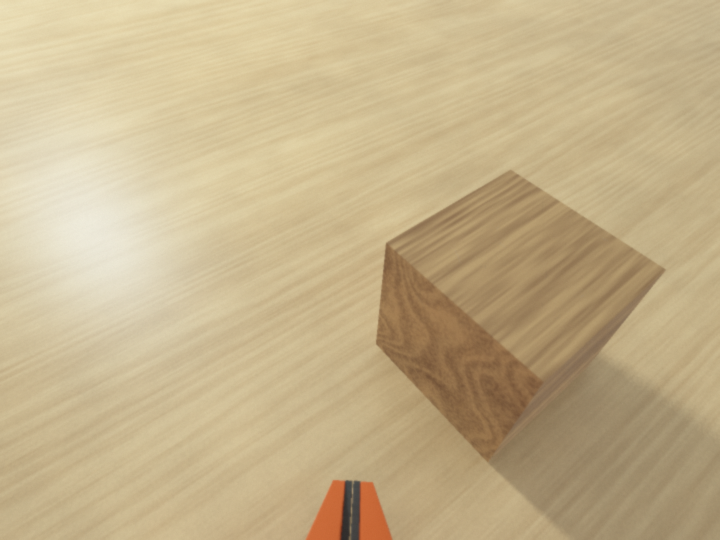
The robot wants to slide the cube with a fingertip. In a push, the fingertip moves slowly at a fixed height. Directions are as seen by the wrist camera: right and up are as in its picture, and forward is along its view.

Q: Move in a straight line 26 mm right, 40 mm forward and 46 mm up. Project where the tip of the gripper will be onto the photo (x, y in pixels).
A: [431, 298]

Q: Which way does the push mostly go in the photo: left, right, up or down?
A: up

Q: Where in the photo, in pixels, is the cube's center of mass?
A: [499, 312]

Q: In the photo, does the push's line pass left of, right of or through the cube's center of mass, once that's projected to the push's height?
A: Left of it

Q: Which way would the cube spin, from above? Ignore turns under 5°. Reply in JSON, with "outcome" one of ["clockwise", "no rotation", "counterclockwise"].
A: {"outcome": "clockwise"}
